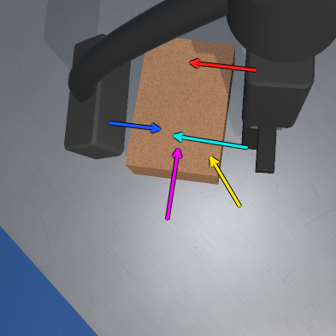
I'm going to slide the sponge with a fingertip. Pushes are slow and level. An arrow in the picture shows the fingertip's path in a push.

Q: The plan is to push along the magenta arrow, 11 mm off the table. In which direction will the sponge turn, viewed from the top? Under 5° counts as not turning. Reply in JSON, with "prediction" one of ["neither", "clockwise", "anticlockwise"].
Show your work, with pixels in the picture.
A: The push goes from (167, 218) to (178, 149).
In the picture, it goes mostly up.
The center of mass is at (183, 110).
The push's line passes through the center of mass.
Pushing up, through the center of mass, slides it with almost no turn.
Answer: {"prediction": "neither"}
